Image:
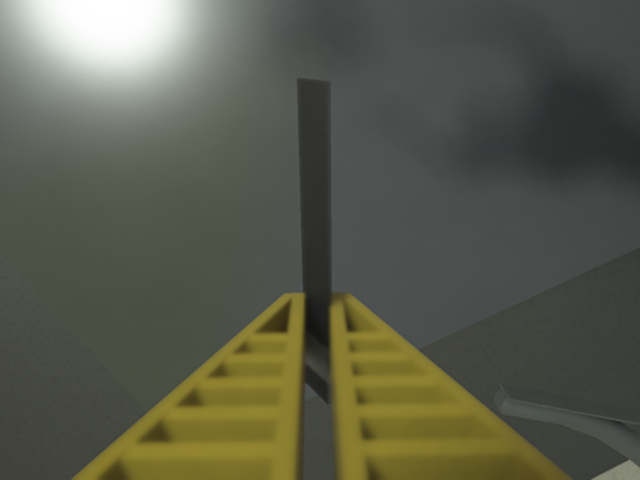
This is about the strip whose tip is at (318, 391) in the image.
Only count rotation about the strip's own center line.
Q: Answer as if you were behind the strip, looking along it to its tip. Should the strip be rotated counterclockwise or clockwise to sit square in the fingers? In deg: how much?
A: 32° clockwise
